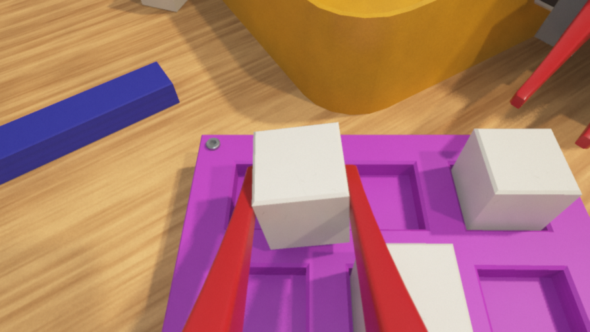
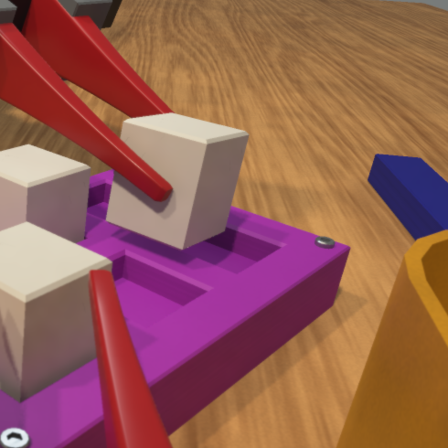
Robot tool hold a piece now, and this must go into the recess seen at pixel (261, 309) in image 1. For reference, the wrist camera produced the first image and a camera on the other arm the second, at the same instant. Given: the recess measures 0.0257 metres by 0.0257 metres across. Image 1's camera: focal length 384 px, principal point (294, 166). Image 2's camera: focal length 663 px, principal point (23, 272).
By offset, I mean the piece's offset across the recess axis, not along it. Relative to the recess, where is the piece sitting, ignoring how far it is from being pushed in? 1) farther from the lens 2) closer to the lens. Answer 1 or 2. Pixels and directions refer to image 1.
1
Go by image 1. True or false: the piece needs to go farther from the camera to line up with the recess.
False
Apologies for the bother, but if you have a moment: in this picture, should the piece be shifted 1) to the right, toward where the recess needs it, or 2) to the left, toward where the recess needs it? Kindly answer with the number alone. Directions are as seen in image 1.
2
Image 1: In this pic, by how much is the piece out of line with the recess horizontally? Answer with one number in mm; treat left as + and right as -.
-17.2 mm
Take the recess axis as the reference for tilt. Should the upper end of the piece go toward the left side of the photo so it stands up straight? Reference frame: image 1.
No
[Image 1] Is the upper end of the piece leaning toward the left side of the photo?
Yes
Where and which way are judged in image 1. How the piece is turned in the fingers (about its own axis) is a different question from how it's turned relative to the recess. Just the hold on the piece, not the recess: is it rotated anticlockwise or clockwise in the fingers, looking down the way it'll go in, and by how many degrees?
Anticlockwise, 3°
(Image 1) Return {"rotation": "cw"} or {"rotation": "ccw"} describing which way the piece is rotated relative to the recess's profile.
{"rotation": "ccw"}
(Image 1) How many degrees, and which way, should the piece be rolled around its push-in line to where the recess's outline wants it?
4° clockwise.
